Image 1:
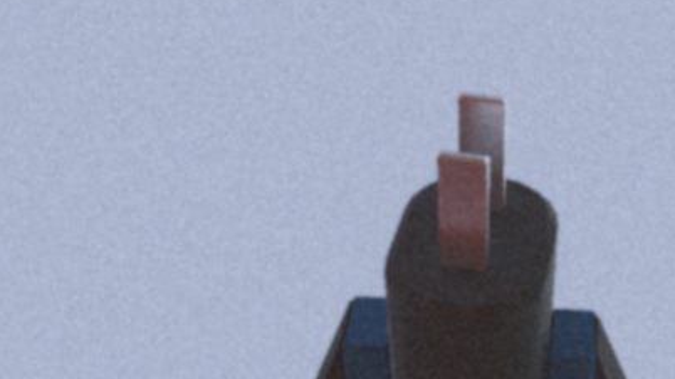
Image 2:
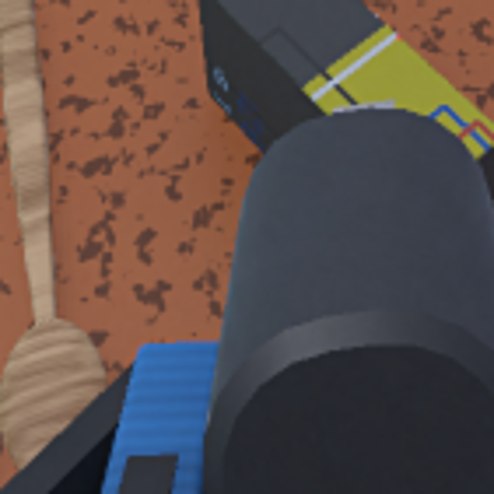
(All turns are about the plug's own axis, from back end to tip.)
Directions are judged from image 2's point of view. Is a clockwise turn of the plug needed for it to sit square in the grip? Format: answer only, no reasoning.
yes
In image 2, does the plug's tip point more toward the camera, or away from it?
away
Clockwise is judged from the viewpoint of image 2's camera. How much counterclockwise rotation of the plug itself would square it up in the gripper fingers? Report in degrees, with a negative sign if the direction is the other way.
-6
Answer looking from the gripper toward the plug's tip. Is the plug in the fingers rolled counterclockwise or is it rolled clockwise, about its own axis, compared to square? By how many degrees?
6 degrees counterclockwise
